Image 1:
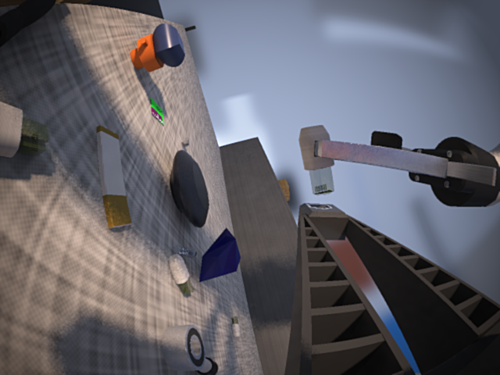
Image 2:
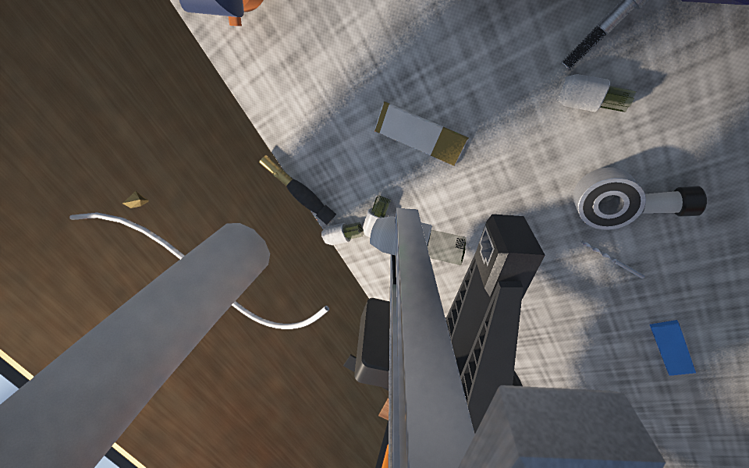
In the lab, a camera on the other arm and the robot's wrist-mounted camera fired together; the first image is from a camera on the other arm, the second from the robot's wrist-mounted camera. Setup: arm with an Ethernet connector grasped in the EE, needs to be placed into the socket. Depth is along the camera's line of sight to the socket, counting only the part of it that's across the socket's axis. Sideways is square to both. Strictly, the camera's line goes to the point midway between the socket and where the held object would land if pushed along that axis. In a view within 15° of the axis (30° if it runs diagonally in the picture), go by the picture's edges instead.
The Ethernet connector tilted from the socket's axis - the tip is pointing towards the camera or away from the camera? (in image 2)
towards

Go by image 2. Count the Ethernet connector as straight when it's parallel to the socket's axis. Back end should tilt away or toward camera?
toward

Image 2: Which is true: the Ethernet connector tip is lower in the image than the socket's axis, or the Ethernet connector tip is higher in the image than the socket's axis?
lower

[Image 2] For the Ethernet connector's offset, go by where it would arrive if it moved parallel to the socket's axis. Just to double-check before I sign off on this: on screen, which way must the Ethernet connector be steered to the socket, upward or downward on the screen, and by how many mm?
Upward, 2.9 mm

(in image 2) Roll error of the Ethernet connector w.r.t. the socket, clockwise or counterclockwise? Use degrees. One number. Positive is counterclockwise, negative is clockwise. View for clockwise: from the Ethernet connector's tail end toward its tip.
6
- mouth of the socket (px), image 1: (319, 206)
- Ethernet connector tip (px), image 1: (323, 192)
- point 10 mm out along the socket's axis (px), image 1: (320, 189)
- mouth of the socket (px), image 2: (486, 245)
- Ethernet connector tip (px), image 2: (463, 251)
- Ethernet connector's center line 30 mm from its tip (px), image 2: (393, 235)
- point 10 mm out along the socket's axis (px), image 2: (462, 244)
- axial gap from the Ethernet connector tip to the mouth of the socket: 8.9 mm
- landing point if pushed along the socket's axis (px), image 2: (485, 252)
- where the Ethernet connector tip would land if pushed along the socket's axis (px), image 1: (321, 207)
